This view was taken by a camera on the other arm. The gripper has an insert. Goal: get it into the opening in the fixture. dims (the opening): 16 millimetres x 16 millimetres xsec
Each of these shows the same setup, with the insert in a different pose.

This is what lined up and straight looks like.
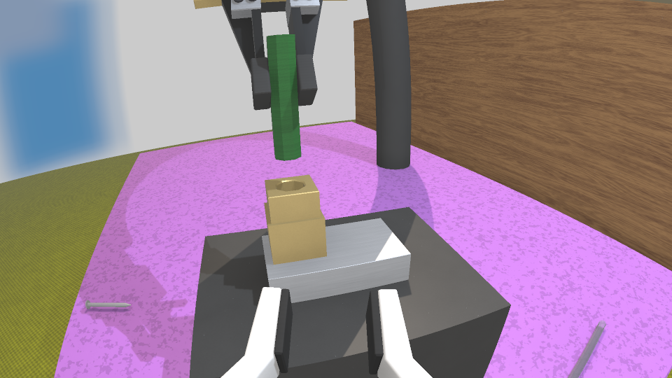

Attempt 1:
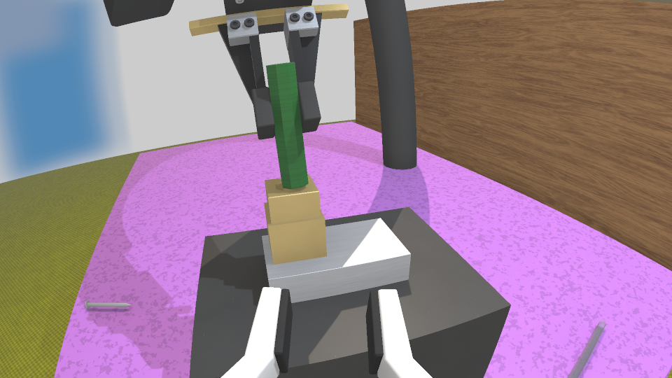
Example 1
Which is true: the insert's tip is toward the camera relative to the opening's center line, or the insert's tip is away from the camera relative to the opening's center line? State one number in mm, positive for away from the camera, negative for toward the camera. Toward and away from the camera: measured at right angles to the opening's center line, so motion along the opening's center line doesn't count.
-4.3
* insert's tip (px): (295, 183)

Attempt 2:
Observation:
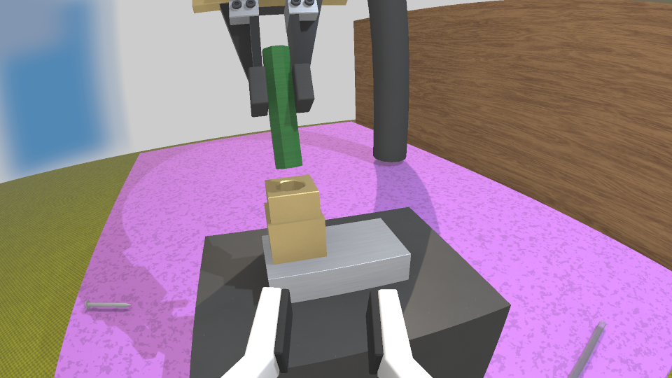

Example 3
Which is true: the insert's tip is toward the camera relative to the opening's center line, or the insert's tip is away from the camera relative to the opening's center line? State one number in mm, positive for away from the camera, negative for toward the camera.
-3.8
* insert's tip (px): (289, 167)

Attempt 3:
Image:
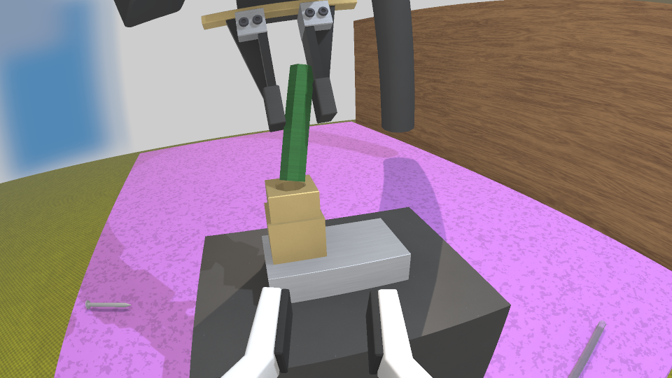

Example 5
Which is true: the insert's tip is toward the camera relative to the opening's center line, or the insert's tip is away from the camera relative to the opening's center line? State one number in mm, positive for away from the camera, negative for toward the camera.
-1.4
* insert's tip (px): (292, 180)

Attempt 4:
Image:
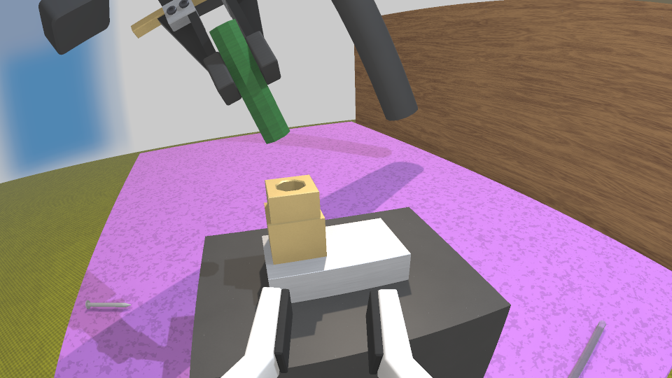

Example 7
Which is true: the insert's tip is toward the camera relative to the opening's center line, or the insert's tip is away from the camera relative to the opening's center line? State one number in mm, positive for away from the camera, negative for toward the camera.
-2.1
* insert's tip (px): (277, 136)

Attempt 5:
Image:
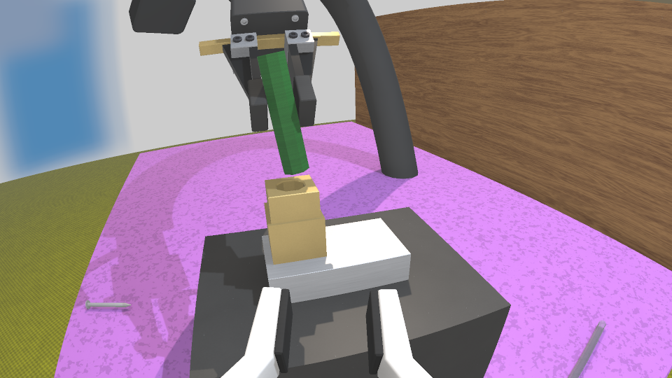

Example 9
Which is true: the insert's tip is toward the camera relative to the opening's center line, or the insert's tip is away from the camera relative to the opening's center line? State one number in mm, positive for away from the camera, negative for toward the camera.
1.7
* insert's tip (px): (296, 169)

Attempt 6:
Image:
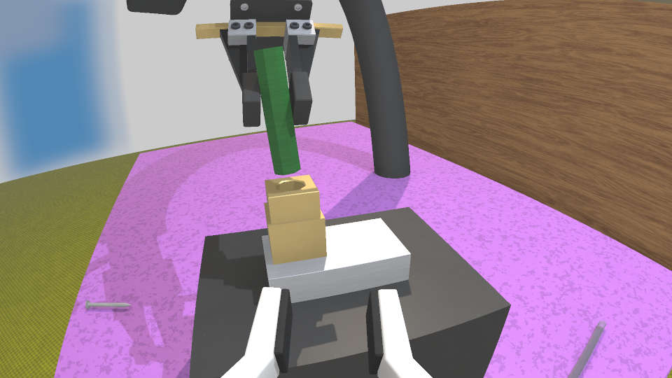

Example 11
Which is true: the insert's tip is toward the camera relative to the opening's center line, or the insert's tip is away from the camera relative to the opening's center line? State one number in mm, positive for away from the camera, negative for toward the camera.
-4.4
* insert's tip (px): (287, 170)

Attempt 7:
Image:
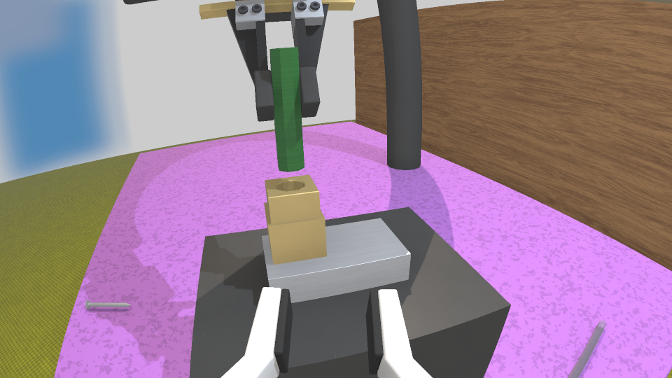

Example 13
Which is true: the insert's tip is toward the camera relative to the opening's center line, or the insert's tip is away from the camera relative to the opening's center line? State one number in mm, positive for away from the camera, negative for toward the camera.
1.0
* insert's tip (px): (291, 167)
